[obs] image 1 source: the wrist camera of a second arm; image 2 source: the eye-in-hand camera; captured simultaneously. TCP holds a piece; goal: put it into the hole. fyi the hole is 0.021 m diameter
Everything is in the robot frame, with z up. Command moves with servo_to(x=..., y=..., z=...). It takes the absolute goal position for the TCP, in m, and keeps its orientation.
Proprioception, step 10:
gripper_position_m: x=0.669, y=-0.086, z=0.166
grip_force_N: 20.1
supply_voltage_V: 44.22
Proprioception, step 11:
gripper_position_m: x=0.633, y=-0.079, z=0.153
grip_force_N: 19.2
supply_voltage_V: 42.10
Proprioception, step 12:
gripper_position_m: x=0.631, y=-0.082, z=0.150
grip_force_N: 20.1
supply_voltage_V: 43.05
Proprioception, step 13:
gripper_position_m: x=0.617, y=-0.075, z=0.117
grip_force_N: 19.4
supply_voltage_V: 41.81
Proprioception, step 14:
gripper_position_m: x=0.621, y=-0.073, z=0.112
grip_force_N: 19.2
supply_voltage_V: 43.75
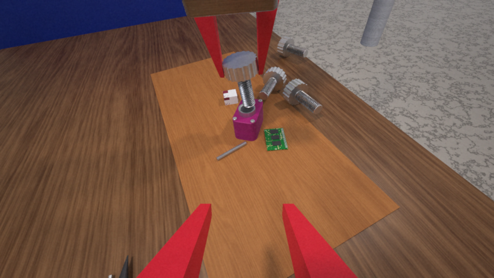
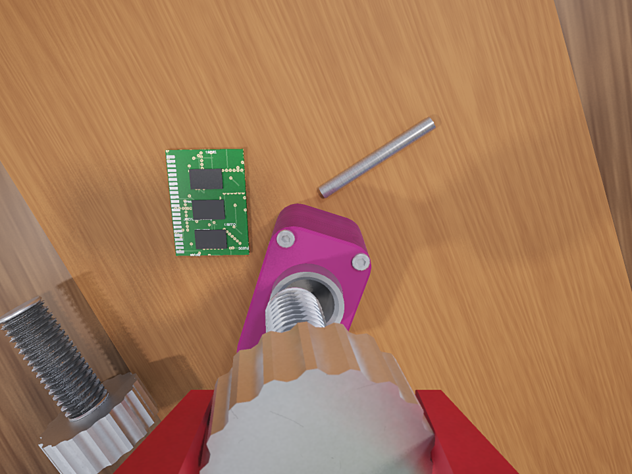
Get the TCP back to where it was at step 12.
servo_to(x=0.631, y=-0.082, z=0.150)
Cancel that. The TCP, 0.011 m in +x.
servo_to(x=0.632, y=-0.073, z=0.112)
